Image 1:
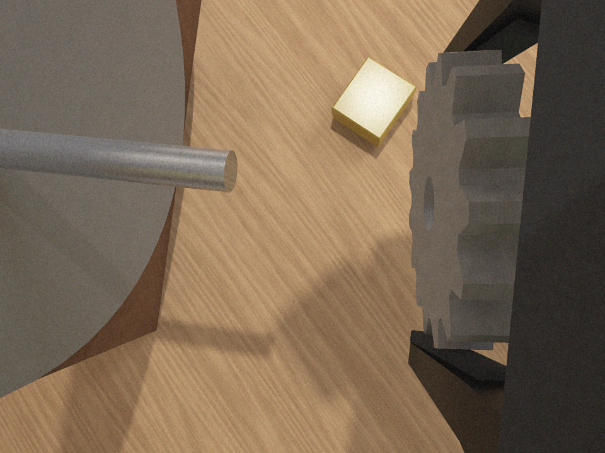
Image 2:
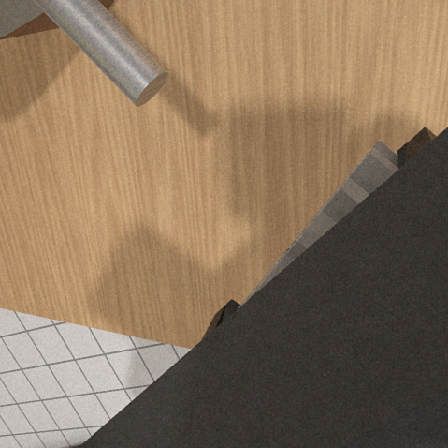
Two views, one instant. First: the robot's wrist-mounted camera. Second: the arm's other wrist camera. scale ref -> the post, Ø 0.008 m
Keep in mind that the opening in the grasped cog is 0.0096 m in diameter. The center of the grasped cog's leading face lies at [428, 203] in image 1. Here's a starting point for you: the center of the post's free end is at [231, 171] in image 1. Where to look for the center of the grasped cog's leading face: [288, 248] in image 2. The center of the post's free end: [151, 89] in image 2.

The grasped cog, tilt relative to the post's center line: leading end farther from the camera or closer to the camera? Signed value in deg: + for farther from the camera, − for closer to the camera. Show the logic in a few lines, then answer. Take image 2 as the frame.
Leading end at [288, 248]
10 mm back along its center line: [330, 283]
If it were straight, that would be at [326, 287]
The difference has a component of 0.5 px closer to the camera
At about 0.89 px/mm, that's 0.5 / 0.89 = 0.6 mm
Its rear end leans asin(0.6 / 10) = 3° that way, so its leading end points farther from the camera
So: 3
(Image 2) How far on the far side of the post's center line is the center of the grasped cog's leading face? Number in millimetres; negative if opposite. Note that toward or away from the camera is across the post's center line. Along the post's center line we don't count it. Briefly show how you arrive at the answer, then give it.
Image 2: leading end at [288, 248], post at [151, 89]
Image 1: leading end at [428, 203], post at [231, 171]
Let g be the gap along the axis, d the offset away from image 2's camera, and s the offset to the right in image 2
s ≈ -2.1 mm
In image 2 it looks 35.6 mm out along the axis: 0.97 g + 0.25 d = 35.6
In image 1 it looks 2.1 mm across the axis (down is positive): 0.65 d - 0.76 s = 2.1
Solving: g = 36.5 mm, d = 0.8 mm
So: 0.8
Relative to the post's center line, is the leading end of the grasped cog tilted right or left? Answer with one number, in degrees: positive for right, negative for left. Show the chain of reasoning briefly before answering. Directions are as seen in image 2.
Leading end at [288, 248]
10 mm back along its center line: [330, 283]
If it were straight, that would be at [326, 287]
The difference has a component of 5.7 px right
At about 5.47 px/mm, that's 5.7 / 5.47 = 1.0 mm
Its rear end leans asin(1.0 / 10) = 6° that way, so its leading end points left
So: -6
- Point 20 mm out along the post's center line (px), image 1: [336, 182]
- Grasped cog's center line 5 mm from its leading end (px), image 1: [458, 203]
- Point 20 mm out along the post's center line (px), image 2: [232, 173]
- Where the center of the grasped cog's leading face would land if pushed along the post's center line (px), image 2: [144, 99]
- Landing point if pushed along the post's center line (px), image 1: [228, 183]
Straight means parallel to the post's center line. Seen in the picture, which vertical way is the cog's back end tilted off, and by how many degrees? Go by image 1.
Up, 7°
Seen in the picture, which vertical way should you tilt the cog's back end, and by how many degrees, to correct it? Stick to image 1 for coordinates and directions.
Down, 7°
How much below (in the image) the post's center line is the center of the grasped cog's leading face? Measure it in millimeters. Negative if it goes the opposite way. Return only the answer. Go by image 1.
2.1
